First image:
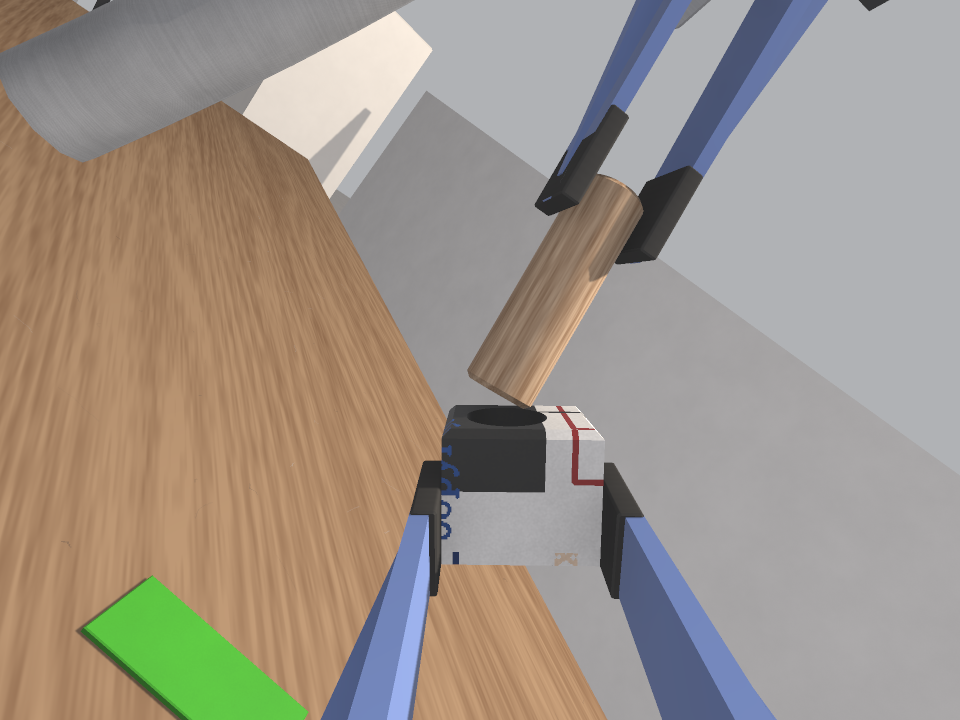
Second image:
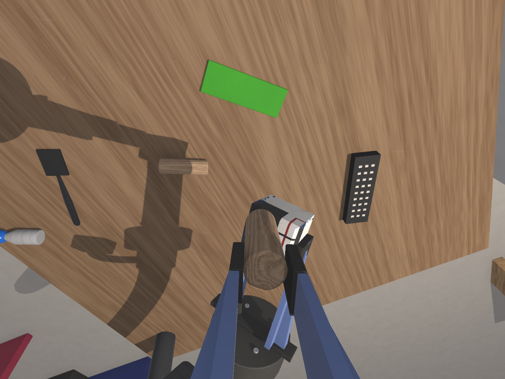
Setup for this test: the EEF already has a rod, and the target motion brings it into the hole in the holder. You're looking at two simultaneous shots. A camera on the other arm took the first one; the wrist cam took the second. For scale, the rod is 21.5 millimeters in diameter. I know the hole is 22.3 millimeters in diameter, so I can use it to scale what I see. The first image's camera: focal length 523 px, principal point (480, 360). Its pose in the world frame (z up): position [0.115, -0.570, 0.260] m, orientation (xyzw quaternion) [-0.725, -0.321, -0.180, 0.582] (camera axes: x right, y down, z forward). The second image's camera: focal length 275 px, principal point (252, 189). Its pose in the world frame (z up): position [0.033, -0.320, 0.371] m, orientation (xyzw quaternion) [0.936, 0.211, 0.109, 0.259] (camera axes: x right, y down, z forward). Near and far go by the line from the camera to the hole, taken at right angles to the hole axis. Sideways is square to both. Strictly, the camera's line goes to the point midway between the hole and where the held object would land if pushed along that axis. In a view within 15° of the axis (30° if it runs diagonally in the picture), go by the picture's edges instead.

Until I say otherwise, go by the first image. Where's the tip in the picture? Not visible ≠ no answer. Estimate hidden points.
(496, 392)
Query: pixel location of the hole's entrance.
(506, 416)
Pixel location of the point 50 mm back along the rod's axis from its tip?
(581, 245)
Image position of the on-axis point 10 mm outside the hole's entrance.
(507, 380)
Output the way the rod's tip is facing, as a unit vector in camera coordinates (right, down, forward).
[-0.50, 0.86, -0.02]
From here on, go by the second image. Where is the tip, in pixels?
(260, 222)
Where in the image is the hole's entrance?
(263, 232)
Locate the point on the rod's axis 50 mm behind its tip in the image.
(263, 254)
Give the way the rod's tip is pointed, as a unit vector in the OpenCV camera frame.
[-0.01, -0.24, 0.97]
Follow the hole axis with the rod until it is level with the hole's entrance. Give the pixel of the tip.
(263, 220)
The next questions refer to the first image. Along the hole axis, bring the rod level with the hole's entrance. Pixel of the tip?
(495, 409)
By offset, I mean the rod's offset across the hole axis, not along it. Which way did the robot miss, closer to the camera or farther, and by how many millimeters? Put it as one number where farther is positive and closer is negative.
+9.1 mm
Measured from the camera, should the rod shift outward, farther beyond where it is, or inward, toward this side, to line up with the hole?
Inward
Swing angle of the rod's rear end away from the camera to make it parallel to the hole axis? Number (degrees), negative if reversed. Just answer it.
-10
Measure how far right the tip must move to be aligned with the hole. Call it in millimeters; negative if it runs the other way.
+3.0
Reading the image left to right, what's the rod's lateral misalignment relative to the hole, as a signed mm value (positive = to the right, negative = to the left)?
-3.0 mm
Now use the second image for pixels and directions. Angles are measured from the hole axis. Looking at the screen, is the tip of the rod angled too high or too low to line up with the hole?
Too high
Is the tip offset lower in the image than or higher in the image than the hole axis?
higher
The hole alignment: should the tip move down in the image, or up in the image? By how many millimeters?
down, 7.5 mm
